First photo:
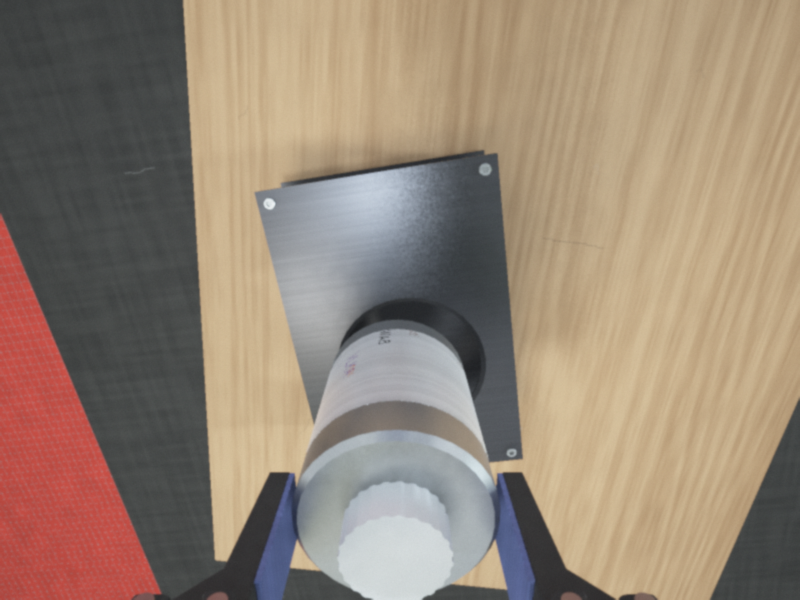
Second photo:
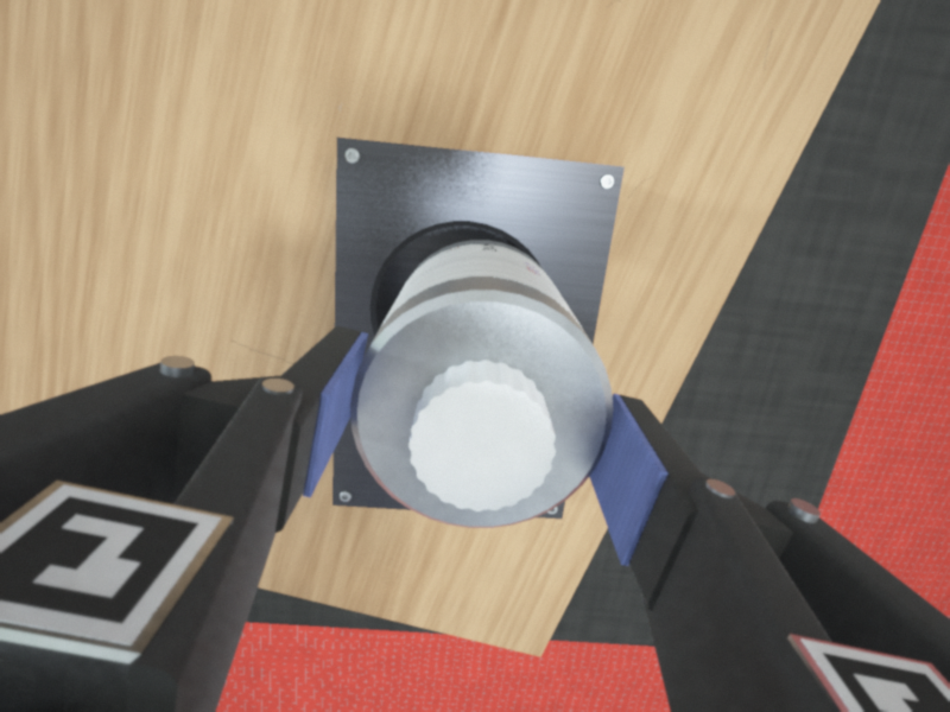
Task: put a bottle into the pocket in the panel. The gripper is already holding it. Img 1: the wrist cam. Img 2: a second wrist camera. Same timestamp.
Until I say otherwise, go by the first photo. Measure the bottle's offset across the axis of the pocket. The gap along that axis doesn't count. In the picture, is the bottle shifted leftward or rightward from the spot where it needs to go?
It's shifted leftward.
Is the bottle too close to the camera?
No.
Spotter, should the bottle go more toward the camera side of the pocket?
Yes
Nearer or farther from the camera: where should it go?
nearer
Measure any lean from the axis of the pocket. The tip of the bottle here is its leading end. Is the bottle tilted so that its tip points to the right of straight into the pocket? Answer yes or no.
no
